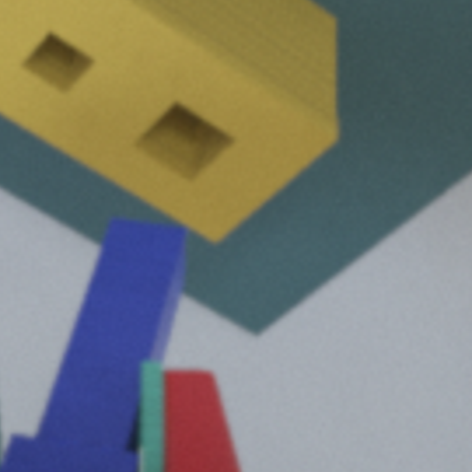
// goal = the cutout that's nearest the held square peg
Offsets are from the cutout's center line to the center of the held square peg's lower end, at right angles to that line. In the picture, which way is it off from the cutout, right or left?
left

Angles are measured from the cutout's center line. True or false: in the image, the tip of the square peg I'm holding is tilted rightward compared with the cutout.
True

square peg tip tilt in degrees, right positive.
6

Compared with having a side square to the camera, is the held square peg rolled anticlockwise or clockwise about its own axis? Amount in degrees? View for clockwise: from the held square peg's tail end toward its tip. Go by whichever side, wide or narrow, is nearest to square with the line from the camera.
anticlockwise, 12°

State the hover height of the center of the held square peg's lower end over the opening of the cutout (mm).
28.4 mm

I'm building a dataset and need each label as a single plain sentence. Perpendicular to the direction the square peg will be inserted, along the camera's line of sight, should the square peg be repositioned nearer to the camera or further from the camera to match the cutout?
It should be repositioned further from the camera.

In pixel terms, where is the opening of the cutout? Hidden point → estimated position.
[183, 142]

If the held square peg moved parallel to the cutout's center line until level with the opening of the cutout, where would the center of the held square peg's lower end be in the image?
[166, 119]

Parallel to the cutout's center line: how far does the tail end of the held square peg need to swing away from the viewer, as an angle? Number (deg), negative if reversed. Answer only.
3

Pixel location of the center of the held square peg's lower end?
[148, 249]

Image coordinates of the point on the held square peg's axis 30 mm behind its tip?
[99, 410]

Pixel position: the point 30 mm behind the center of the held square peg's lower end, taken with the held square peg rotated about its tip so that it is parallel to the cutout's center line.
[125, 424]

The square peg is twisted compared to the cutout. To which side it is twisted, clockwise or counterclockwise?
Counterclockwise
